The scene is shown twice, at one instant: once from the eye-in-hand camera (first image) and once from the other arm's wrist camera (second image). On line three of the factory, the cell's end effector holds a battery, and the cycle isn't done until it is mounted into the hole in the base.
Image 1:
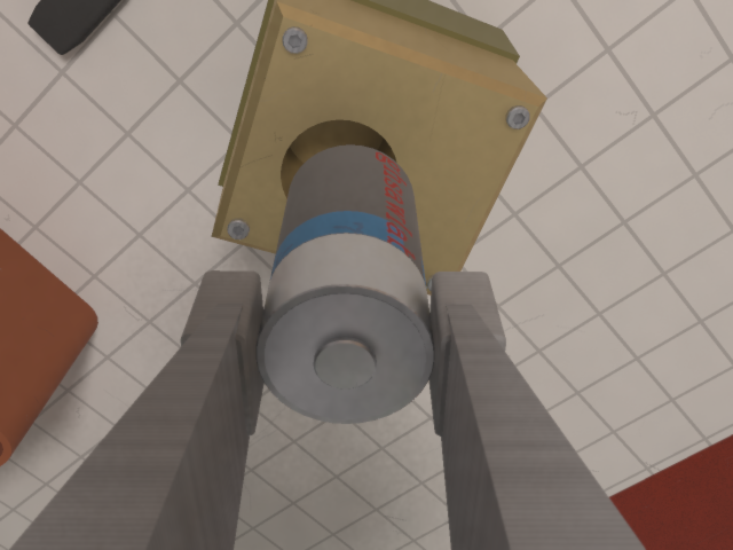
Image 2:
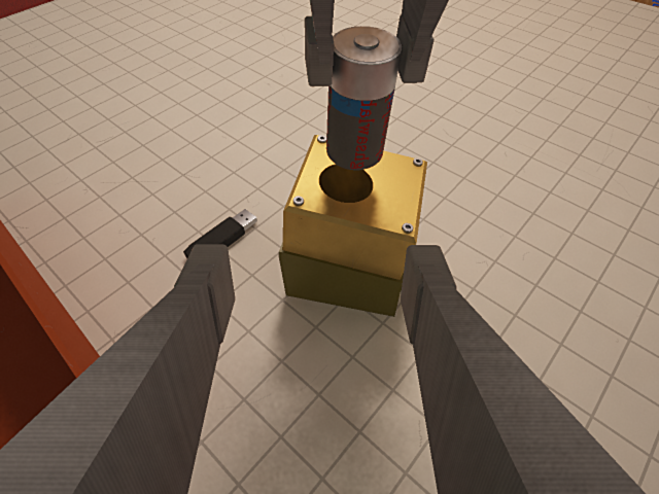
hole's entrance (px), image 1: (339, 176)
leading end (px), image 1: (351, 203)
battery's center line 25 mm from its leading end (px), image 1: (348, 268)
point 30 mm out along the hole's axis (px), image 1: (346, 241)
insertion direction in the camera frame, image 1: [-0.07, -0.54, 0.84]
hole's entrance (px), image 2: (346, 182)
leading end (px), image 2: (354, 150)
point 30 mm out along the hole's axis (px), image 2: (355, 132)
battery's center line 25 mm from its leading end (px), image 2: (359, 103)
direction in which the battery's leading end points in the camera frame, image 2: [-0.04, 0.58, 0.81]
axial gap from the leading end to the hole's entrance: 18.2 mm
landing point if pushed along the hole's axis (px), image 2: (348, 179)
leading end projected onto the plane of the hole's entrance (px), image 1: (346, 167)
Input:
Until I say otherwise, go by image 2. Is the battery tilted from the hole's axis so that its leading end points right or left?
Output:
right
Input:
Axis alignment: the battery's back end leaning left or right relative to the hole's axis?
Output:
left
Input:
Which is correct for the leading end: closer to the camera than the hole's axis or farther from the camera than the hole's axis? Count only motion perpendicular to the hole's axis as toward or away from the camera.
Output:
farther
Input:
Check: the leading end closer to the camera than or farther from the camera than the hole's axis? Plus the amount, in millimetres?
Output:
2.4 mm farther
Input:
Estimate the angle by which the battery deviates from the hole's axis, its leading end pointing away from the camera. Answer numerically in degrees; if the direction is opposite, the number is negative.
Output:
1
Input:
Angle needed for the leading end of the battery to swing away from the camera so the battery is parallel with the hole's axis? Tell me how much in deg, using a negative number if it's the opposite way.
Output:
-1
